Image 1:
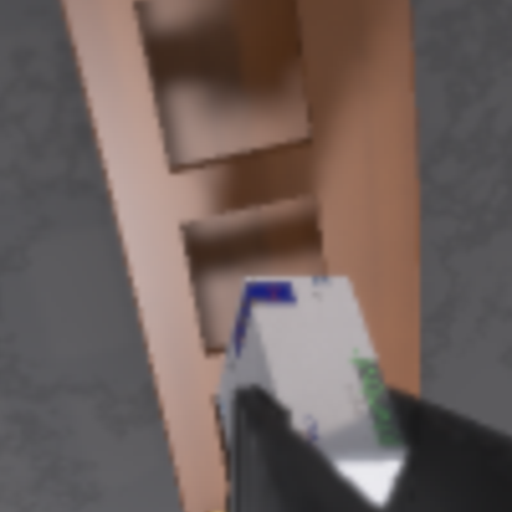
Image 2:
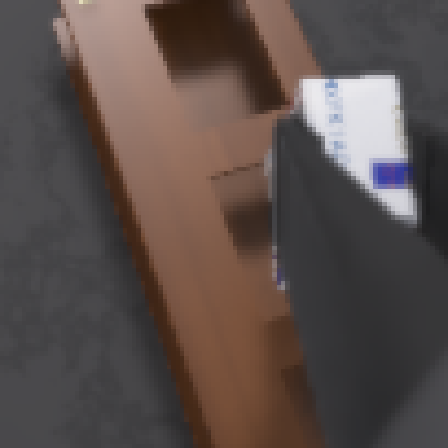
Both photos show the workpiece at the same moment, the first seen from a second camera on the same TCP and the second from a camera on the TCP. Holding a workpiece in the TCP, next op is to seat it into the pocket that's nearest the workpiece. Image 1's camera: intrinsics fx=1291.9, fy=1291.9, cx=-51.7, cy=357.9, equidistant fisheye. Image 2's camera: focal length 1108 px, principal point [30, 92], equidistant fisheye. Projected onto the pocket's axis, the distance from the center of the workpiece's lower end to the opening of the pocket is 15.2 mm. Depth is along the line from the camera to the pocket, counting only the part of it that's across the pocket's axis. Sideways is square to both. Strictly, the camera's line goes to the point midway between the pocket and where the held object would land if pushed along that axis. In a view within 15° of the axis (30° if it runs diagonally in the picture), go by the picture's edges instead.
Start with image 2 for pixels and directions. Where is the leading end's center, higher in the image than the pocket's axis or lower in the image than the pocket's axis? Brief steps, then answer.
Leading end at [312, 224], pocket at [287, 232]
Gap along the axis ≈ 15.2 mm
Pushed straight in, it lands at [293, 252]
Its miss has a component of 20.7 px toward the bottom of the picture
Scale that way ≈ 5.15 px/mm
Offset = 20.7 / 5.15 = 4.0 mm
Final answer: lower
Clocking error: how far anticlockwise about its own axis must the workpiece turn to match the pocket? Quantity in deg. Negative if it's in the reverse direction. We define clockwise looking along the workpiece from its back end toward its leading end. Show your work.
Across its leading end, its midline runs from [275, 225] to [347, 223]
Matched to the pocket, that would run from [277, 235] to [345, 214]
So it's rolled about 16° clockwise
Final answer: +16
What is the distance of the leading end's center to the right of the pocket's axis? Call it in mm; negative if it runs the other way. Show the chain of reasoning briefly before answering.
Leading end at [312, 224], pocket at [287, 232]
Gap along the axis ≈ 15.2 mm
Pushed straight in, it lands at [293, 252]
Its miss has a component of 5.0 px to the right
Scale that way ≈ 5.26 px/mm
Offset = 5.0 / 5.26 = 1.0 mm
Final answer: +1.0
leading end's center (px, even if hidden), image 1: [278, 332]
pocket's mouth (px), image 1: [258, 280]
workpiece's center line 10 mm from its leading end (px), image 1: [293, 383]
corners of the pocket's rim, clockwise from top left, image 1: [179, 223], [317, 194], [329, 331], [204, 357]
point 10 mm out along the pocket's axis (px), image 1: [272, 326]
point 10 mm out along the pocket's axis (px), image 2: [298, 213]
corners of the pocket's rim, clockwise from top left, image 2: [208, 177], [308, 147], [366, 287], [262, 322]
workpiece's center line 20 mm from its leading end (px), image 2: [340, 180]
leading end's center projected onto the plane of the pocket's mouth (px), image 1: [257, 260]
